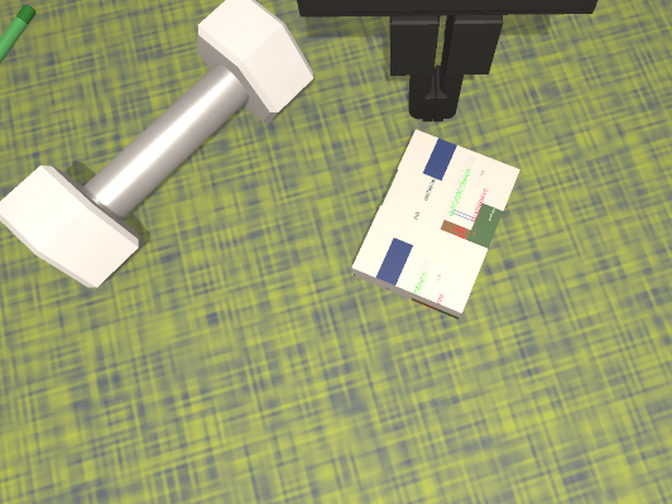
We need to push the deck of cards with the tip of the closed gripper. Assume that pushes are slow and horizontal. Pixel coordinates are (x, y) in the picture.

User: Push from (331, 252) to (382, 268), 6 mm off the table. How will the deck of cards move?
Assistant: It slides, and turns counterclockwise by about 25° (seen from above).
